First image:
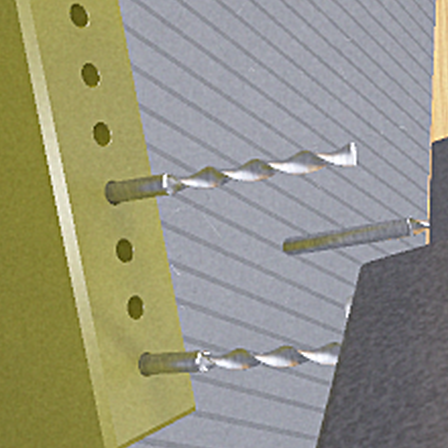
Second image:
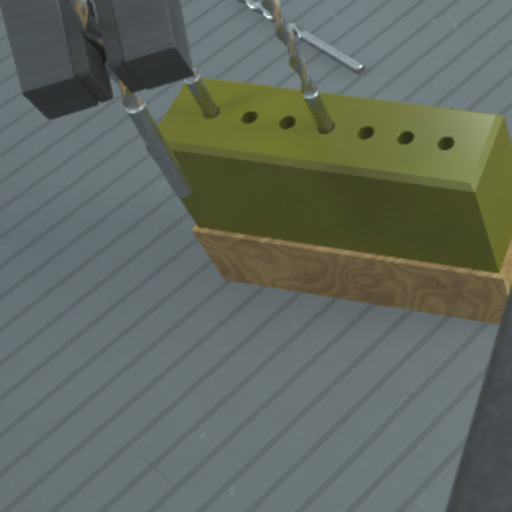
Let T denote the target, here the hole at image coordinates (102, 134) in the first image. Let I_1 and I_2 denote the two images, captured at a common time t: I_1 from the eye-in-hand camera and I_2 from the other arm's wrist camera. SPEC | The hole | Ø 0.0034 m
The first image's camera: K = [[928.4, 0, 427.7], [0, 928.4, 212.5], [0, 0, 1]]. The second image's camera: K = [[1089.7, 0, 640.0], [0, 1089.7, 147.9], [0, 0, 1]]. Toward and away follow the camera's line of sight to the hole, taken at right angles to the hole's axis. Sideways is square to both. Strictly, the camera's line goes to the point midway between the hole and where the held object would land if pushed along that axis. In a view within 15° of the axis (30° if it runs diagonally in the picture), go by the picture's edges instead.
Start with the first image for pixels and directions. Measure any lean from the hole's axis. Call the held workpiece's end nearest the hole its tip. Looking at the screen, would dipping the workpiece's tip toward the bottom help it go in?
No
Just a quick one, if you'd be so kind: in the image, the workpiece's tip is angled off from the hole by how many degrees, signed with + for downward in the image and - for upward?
+2°
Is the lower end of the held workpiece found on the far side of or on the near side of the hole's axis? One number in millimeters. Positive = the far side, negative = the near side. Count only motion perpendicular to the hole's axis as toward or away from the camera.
26.8
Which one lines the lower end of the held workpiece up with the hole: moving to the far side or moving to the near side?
Near side
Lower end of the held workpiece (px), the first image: (286, 247)
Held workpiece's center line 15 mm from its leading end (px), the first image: (364, 234)
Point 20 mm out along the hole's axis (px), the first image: (215, 112)
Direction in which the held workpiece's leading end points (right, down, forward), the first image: [-0.89, 0.15, 0.43]
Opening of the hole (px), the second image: (365, 132)
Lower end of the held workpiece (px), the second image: (184, 192)
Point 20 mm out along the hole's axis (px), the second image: (337, 63)
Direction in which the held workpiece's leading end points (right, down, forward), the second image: [0.02, 0.63, 0.77]
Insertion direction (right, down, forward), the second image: [0.06, 0.63, 0.77]
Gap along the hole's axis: 9.8 mm
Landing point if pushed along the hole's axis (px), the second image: (204, 223)
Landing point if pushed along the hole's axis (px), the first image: (238, 252)
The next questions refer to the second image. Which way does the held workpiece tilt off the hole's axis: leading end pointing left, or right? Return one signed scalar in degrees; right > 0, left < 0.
-2
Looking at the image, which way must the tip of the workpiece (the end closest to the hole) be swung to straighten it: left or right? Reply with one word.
right
